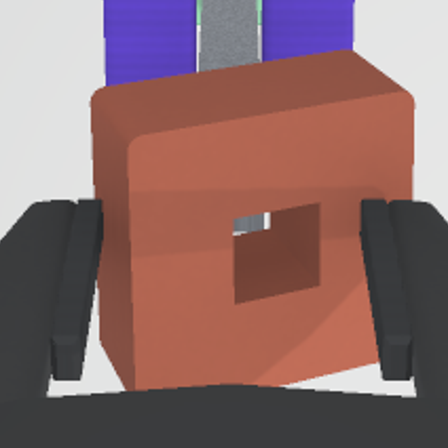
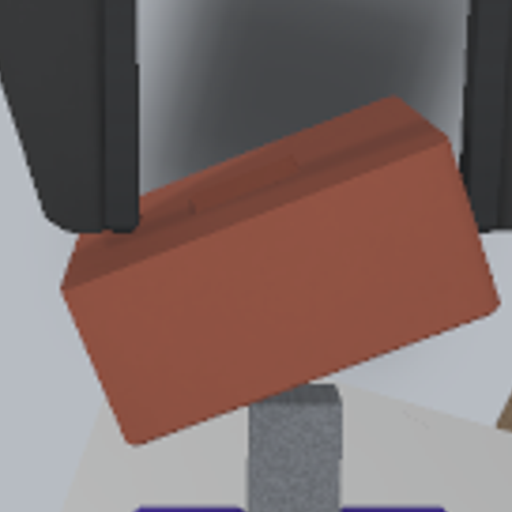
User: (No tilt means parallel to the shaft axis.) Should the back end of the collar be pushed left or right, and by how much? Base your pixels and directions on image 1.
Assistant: Left, 21°
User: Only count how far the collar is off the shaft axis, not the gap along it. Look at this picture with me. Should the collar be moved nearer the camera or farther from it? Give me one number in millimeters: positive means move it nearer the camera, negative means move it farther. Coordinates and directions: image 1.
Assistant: -3.9 mm
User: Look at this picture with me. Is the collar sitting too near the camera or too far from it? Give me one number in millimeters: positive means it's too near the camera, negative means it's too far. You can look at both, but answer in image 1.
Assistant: +3.9 mm
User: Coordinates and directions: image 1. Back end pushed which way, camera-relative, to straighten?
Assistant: Away from the camera.
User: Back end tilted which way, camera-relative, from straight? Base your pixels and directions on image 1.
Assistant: Toward the camera.
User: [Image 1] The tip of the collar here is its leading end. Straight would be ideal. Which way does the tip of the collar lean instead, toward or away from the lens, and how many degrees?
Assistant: Away from the lens, 5°
